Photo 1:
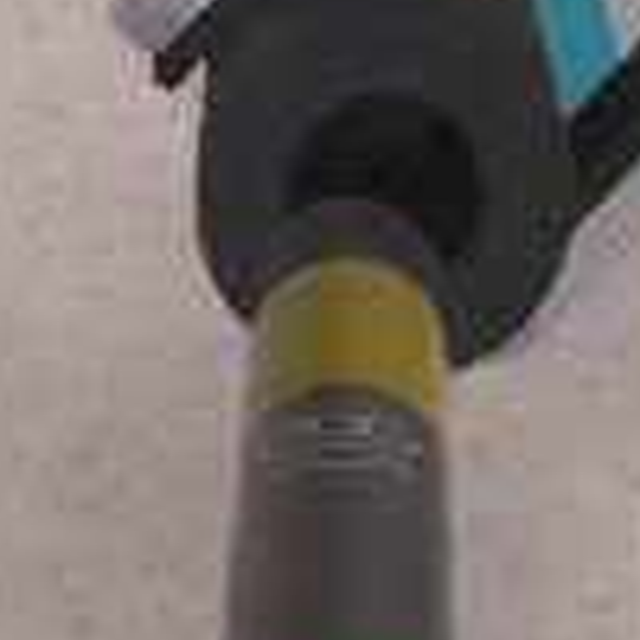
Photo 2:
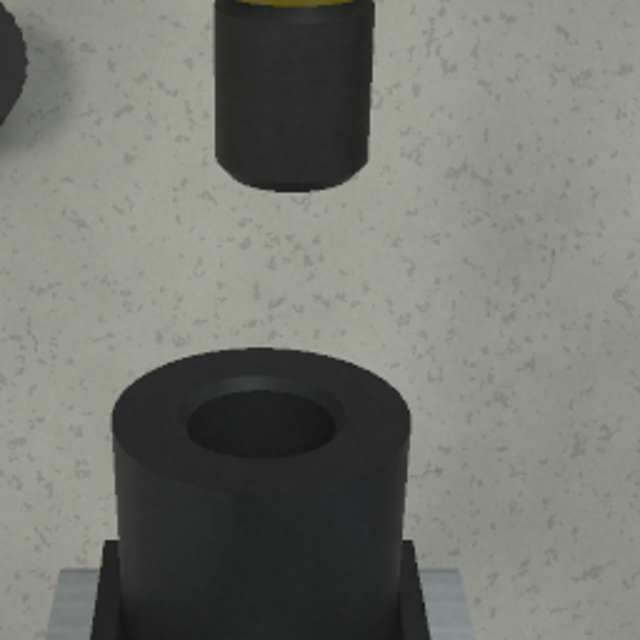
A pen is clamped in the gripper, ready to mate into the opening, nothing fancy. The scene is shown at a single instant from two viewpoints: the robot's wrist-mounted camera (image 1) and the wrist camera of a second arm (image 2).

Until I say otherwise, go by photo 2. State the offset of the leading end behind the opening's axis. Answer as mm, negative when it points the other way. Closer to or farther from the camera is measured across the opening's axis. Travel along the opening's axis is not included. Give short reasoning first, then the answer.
Photo 2: leading end at (291, 172), opening at (261, 415)
Photo 1: leading end at (349, 284), opening at (384, 202)
Let g be the gap along the axis, d the offset away from photo 2's camera, and s the offset to the right in photo 2
s ≈ 1.9 mm
In photo 2 it looks 16.2 mm out along the axis: 0.88 g + 0.48 d = 16.2
In photo 1 it looks -2.3 mm across the axis (right is positive): -0.74 d - 0.67 s = -2.3
Solving: g = 17.7 mm, d = 1.4 mm
Final answer: 1.4
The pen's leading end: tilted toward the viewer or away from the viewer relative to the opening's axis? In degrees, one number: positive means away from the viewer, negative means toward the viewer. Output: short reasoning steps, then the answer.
Leading end at (291, 172)
10 mm back along its center line: (294, 14)
If it were straight, that would be at (295, 15)
The difference has a component of 1.5 px away from the viewer
At about 4.4 px/mm, that's 1.5 / 4.4 = 0.3 mm
Its tail end leans asin(0.3 / 10) = 2° that way, so its leading end points toward the viewer
Final answer: -2
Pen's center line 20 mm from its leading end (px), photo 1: (345, 413)
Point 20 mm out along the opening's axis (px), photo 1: (392, 303)
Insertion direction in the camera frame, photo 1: [0.00, -0.50, 0.87]
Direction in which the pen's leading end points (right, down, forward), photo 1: [0.02, -0.52, 0.85]
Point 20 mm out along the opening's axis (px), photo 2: (263, 144)
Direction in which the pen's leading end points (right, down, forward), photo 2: [0.00, 0.80, 0.59]
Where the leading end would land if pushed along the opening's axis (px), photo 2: (286, 407)
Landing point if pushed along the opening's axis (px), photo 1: (345, 196)
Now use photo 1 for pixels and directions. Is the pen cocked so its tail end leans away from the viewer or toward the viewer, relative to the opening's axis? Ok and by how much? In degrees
2° away
